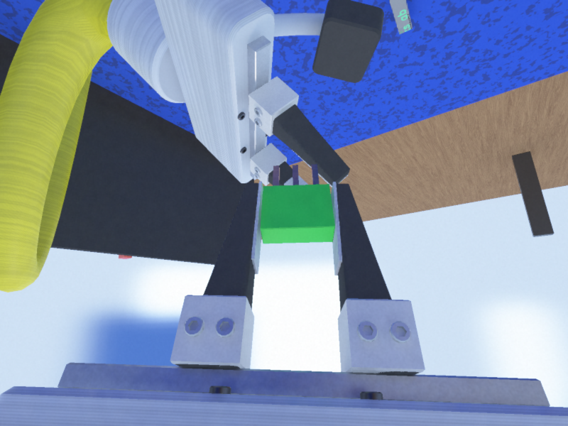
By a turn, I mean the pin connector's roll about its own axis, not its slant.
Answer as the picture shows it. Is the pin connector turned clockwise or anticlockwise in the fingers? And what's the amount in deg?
1° anticlockwise
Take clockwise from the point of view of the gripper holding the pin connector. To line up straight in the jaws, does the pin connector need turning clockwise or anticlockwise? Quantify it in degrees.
1° clockwise
